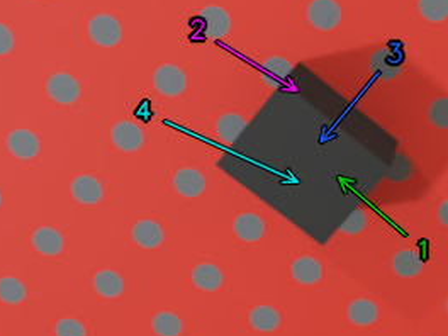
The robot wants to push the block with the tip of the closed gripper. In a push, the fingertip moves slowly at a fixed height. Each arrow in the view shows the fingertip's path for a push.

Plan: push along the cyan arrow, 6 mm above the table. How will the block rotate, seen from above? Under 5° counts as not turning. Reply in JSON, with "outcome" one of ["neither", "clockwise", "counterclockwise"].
{"outcome": "counterclockwise"}

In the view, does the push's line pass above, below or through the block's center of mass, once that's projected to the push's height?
Below it

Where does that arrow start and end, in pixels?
From [164, 121] to [297, 181]
